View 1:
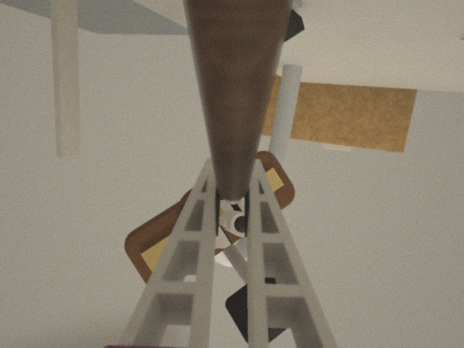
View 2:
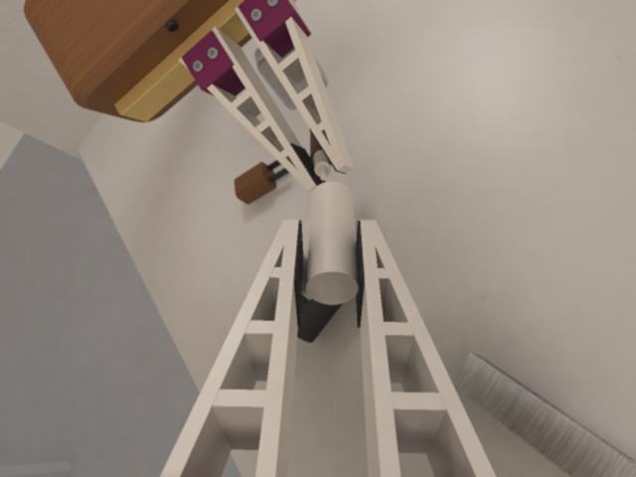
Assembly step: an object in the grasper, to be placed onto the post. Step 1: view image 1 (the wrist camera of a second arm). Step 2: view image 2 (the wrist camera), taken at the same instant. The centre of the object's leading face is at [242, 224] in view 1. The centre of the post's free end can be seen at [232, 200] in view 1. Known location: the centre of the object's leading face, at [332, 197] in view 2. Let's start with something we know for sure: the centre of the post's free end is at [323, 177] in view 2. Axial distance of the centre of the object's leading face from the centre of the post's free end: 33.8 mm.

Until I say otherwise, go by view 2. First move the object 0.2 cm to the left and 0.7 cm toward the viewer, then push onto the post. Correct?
Not yet. That move goes the wrong way. Tilt the object's tail end 3.7 deg to the right and 14.4 deg toward the viewer, pivoting on its leading end. Shift the object 0.2 cm to the left and 0.7 cm away from the viewer. Then slide it straight on.
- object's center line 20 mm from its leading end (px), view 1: [234, 221]
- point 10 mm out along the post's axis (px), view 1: [232, 205]
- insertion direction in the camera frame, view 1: [0.00, -0.29, -0.96]
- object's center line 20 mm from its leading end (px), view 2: [332, 246]
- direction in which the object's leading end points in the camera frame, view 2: [0.02, -0.69, 0.72]
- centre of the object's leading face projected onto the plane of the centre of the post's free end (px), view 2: [327, 160]
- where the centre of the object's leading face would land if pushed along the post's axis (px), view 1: [245, 213]

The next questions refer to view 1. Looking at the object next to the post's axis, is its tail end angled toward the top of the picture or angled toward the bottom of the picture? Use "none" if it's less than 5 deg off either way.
up
